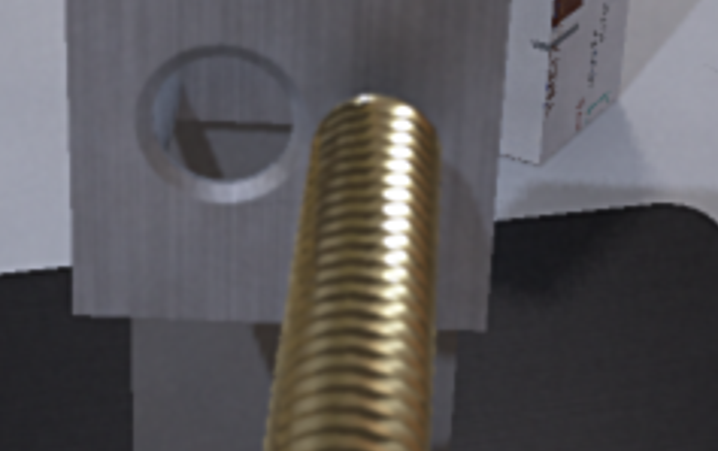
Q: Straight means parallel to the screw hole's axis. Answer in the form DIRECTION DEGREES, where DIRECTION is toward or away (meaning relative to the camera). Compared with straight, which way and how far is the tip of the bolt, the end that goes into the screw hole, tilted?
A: toward 7
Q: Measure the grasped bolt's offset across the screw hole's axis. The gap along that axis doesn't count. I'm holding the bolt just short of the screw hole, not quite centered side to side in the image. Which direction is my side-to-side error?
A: Rightward.
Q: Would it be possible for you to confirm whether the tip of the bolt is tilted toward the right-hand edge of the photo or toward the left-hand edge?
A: It is tilted toward the right-hand edge.
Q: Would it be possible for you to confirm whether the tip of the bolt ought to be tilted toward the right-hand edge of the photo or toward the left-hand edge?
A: It ought to be tilted toward the left-hand edge.
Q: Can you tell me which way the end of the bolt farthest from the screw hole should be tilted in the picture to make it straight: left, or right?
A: Right
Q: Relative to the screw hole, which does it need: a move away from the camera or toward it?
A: away
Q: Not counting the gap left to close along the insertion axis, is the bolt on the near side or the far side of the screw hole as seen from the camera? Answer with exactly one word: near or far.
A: near
